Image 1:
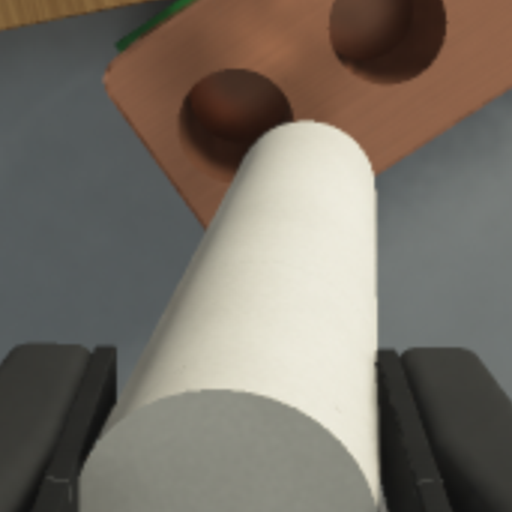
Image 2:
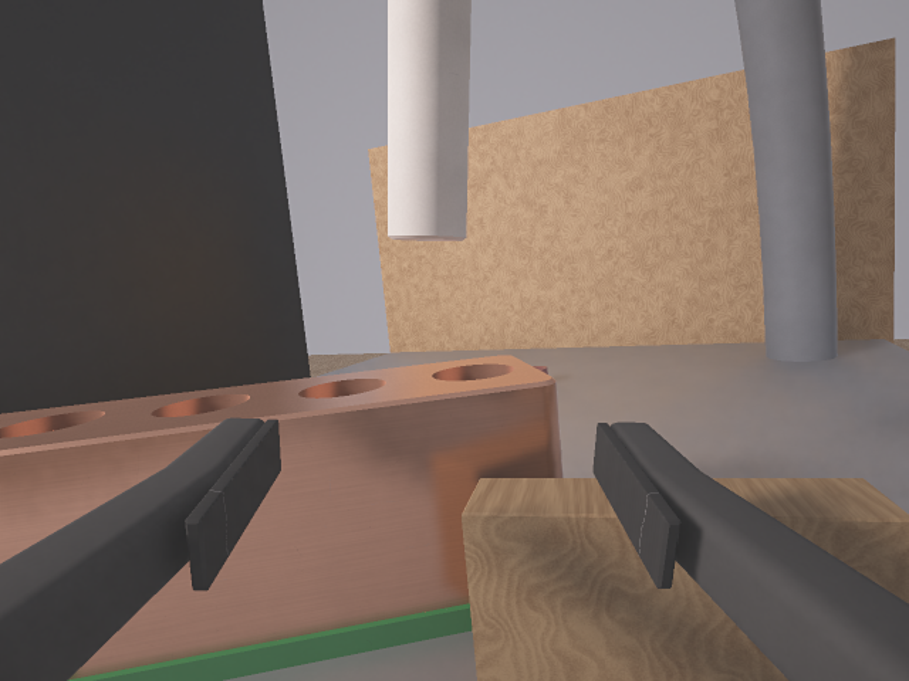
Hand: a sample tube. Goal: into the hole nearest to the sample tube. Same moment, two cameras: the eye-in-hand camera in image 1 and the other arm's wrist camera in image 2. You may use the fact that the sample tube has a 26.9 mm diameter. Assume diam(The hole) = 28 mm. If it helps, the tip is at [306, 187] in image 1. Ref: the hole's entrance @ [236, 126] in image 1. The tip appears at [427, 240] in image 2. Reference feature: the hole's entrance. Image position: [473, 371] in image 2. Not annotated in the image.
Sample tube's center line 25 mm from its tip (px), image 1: [297, 224]
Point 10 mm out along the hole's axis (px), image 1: [235, 134]
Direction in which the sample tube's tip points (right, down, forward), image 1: [0.07, -0.26, 0.96]
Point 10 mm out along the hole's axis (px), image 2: [470, 342]
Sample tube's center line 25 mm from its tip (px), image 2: [428, 164]
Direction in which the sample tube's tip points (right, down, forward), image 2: [-0.02, 0.99, 0.15]
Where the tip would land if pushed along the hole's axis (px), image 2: [440, 370]
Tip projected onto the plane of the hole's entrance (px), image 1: [296, 142]
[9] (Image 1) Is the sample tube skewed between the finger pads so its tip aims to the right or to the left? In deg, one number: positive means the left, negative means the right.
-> -6
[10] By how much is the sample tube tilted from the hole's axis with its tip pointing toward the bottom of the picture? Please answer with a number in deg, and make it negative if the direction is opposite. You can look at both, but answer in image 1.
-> -1
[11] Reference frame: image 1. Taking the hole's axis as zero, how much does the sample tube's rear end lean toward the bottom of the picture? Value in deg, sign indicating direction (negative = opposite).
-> 1
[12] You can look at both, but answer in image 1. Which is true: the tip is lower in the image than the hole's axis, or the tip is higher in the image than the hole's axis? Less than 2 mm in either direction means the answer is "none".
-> Lower
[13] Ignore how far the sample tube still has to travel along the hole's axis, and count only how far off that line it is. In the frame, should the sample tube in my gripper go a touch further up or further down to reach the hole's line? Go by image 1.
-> up
